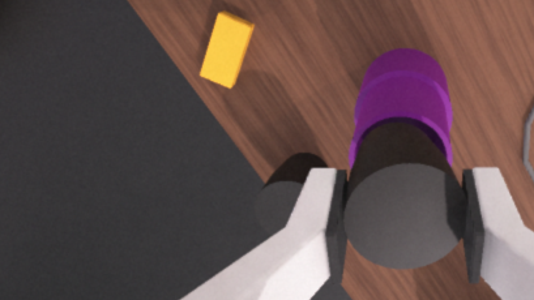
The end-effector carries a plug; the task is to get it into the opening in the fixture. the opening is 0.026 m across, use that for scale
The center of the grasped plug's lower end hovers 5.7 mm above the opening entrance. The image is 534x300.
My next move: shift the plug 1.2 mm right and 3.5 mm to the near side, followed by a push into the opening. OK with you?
No. That move goes the wrong way. Tilt the plug's back end 7° left, pivoting on its leading end. Move the plug 1.2 mm right and 3.5 mm to the far side. Then push it straight in.
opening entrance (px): (400, 159)
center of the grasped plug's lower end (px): (396, 157)
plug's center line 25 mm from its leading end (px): (405, 208)
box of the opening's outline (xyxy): [354, 116, 446, 198]
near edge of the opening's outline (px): (403, 116)
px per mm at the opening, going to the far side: 3.2
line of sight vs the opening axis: 28°
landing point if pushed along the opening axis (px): (396, 147)
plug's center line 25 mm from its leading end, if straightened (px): (391, 209)
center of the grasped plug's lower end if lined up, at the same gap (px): (399, 169)
